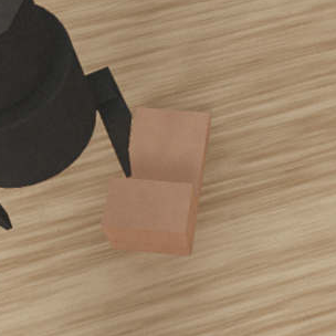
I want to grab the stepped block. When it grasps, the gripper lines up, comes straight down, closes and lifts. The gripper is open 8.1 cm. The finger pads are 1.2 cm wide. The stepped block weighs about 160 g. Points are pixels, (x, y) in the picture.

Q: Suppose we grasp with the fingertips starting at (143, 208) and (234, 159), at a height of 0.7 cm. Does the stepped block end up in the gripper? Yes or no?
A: No
